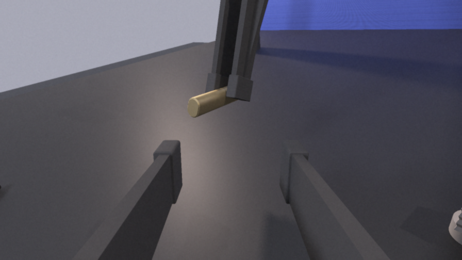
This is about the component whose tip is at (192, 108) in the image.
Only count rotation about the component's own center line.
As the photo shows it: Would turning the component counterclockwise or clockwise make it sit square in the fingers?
Counterclockwise
